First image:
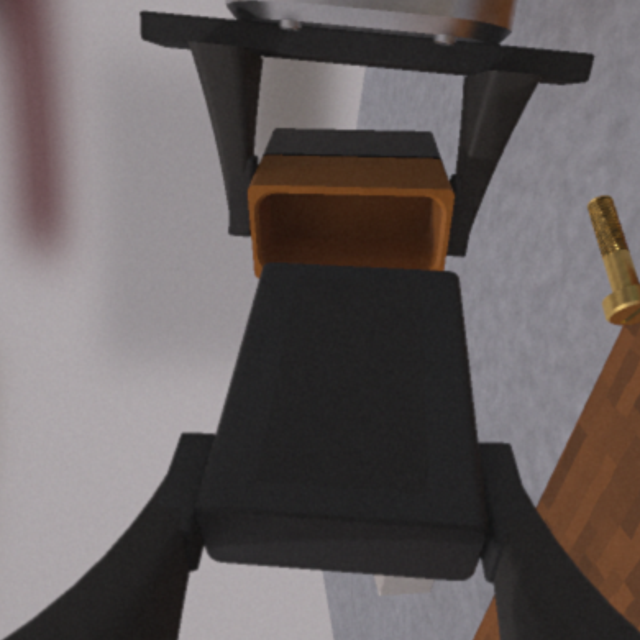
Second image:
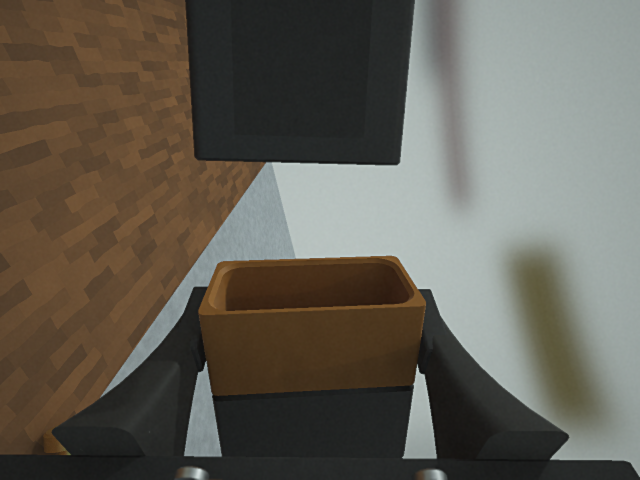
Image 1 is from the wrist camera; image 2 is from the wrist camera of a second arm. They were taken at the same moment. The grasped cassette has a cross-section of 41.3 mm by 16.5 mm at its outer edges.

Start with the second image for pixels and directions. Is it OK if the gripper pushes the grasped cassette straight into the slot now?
Not yet. Tilt the grasped cassette's tail end 2 degrees left and 8 degrees toward the camera, pivoting on its leading end. Shift the grasped cassette 2.5 mm right. Then slide it straight in.
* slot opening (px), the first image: (349, 237)
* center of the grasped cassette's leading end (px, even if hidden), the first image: (359, 296)
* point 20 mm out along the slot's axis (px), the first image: (348, 274)
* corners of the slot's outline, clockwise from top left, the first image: (256, 194), (445, 198), (434, 276), (262, 272)
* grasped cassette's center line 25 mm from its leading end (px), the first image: (352, 380)
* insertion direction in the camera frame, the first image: [0.04, -0.60, 0.80]
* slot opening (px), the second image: (311, 280)
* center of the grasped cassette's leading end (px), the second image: (298, 161)
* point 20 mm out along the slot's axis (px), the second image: (310, 204)
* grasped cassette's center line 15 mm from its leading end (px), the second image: (299, 87)
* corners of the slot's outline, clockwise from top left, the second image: (225, 264), (390, 259), (415, 300), (209, 309)
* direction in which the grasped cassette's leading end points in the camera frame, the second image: [-0.03, 0.96, 0.26]
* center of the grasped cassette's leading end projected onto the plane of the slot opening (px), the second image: (301, 281)
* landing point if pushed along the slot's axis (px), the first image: (359, 237)
